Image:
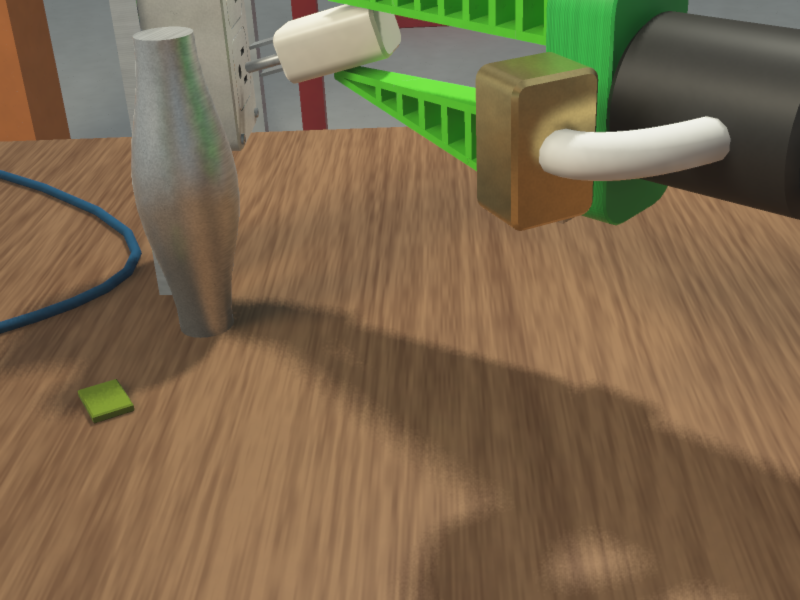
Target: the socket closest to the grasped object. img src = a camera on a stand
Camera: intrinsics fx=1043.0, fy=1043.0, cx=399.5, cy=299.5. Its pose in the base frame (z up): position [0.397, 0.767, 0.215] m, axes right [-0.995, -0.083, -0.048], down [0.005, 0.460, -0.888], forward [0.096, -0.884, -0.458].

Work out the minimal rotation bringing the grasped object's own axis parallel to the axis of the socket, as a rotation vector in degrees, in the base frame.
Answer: [1, -16, 15]

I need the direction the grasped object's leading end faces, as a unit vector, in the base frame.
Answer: [0.94, -0.20, -0.27]

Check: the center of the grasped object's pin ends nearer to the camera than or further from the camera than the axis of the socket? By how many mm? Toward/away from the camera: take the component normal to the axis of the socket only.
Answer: Hard to tell from this view: somewhere between 9.0 mm nearer and 1.0 mm further. A closer look or another angle would help.

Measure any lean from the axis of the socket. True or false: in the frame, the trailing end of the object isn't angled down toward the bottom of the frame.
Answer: True

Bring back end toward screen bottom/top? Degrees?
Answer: Toward screen bottom, 11.8°

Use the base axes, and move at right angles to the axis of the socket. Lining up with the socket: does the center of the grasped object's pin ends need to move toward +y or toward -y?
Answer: -y

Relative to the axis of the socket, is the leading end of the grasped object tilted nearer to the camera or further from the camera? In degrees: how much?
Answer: 18.6° further

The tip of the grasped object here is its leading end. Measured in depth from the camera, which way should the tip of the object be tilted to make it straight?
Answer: Toward the camera

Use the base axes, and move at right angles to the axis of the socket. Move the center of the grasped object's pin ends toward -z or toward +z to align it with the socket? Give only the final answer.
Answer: -z

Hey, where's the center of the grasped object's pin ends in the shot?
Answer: (252, 63)

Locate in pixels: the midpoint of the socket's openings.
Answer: (242, 68)

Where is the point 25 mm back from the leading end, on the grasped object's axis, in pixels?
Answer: (302, 49)

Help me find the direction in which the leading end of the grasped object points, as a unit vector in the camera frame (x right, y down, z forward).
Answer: [-0.91, 0.16, 0.39]

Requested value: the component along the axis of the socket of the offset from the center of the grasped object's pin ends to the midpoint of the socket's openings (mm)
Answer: 5.7

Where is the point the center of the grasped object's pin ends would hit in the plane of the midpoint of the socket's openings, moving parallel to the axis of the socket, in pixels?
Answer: (239, 64)
